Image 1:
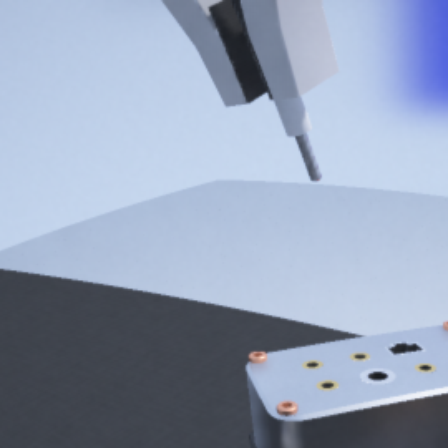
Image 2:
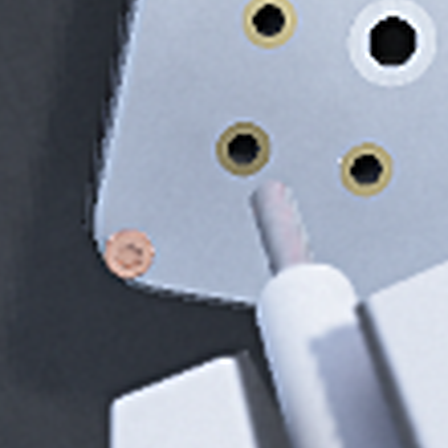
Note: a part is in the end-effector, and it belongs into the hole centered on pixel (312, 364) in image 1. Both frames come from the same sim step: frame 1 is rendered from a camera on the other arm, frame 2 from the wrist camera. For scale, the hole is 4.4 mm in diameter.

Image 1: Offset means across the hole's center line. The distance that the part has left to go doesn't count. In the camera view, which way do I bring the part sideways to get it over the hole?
To the left
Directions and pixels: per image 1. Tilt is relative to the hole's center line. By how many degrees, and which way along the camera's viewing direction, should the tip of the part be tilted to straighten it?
13° toward the camera
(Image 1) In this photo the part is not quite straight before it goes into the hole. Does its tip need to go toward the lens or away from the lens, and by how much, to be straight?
Toward the lens, 13°
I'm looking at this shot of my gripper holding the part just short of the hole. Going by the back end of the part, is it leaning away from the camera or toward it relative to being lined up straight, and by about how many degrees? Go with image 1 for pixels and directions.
Toward the camera, 13°
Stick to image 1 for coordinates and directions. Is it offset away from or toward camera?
Away
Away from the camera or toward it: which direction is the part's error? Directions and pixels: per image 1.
Away from the camera.
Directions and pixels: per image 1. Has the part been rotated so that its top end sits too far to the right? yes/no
no
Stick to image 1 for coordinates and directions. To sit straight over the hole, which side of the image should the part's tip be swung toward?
Left
